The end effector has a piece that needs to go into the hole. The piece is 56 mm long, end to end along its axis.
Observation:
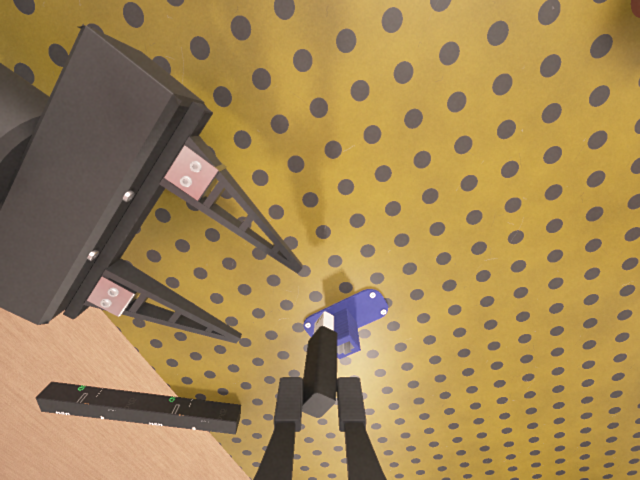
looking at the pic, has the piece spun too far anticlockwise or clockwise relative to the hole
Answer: anticlockwise
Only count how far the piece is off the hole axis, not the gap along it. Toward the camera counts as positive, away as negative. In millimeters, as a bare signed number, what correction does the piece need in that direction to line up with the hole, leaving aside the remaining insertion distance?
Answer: -30
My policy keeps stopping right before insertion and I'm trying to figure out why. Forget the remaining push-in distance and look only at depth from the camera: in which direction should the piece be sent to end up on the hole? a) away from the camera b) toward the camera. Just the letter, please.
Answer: a
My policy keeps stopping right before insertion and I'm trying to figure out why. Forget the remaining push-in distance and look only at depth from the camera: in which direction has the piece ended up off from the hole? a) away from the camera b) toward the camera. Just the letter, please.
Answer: b
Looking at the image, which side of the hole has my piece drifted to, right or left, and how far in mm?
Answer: Left, 12 mm
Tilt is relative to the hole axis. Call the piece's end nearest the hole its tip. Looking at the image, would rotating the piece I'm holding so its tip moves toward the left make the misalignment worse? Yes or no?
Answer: No
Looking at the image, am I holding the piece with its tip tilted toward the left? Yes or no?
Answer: No
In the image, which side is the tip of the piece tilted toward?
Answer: Right
